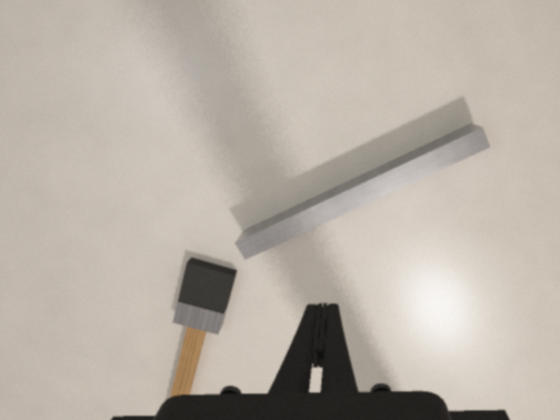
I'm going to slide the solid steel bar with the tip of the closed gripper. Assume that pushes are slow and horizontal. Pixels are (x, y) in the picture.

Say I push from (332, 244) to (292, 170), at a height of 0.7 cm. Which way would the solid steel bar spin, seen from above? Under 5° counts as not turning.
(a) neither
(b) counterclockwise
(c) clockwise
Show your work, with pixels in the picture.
In the picture, it goes mostly up.
The center of mass is at (357, 191).
The push's line passes left of the center of mass.
Pushing up, left of the center of mass, turns it clockwise.
Answer: c
